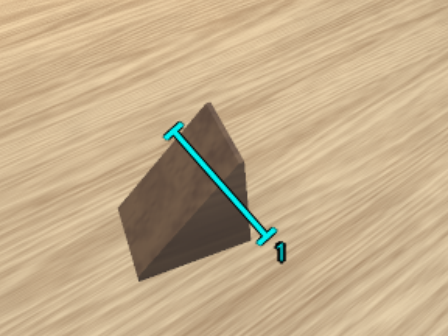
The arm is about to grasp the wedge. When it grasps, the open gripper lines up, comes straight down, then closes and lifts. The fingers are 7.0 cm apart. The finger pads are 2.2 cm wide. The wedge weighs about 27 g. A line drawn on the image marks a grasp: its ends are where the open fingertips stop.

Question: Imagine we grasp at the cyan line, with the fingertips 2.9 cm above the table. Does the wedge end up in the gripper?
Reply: Yes
